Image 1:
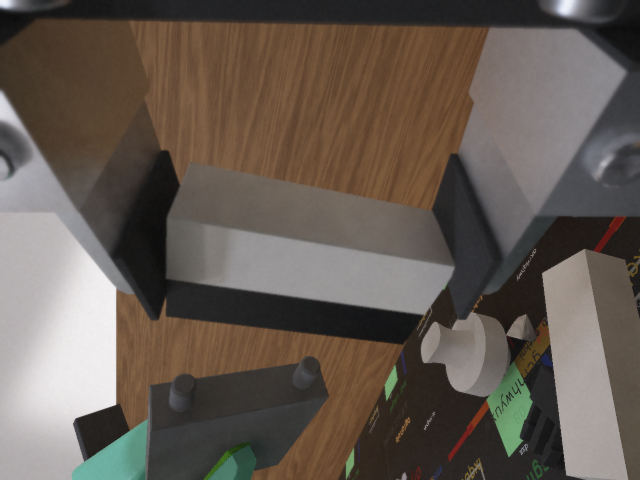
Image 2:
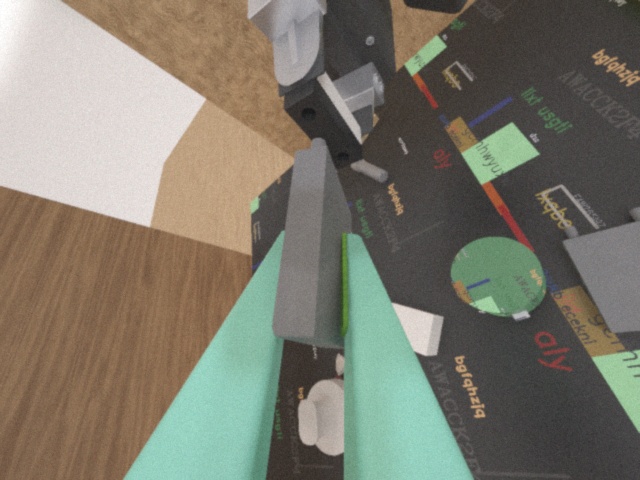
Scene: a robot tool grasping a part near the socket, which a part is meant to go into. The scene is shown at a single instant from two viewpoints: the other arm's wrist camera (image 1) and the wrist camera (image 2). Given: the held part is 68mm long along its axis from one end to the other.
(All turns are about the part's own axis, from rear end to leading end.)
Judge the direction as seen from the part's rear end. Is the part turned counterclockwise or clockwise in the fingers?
counterclockwise
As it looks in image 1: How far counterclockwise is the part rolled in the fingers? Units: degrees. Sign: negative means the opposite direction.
-18
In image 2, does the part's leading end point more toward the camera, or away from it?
away
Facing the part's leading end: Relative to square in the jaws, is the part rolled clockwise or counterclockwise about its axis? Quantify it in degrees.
18° clockwise
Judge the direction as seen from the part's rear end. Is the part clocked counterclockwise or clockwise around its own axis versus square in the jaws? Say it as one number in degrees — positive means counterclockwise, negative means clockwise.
18
